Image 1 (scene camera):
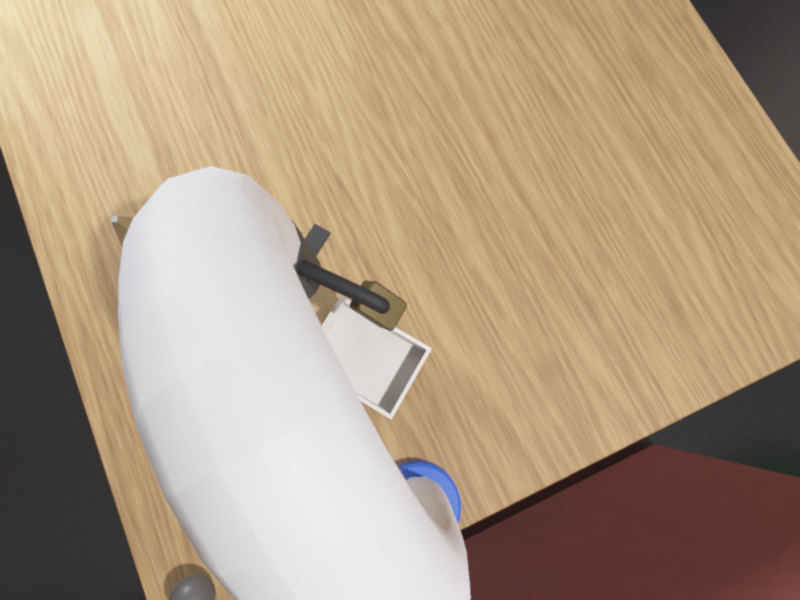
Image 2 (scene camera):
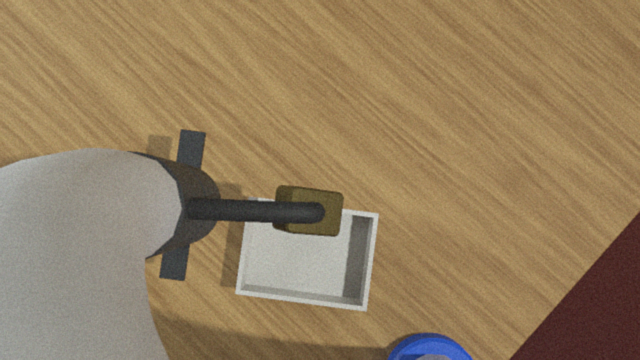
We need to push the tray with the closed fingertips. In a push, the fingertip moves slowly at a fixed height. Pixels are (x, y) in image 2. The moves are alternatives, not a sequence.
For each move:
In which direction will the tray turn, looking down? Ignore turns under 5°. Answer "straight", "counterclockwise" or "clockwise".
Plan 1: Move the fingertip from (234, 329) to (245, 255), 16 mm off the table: clockwise
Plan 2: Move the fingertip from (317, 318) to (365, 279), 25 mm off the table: counterclockwise
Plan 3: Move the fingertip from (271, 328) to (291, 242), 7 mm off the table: clockwise
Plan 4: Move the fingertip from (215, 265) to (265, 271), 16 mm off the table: counterclockwise
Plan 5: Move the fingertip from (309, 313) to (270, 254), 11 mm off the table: clockwise
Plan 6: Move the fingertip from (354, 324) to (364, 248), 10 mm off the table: counterclockwise
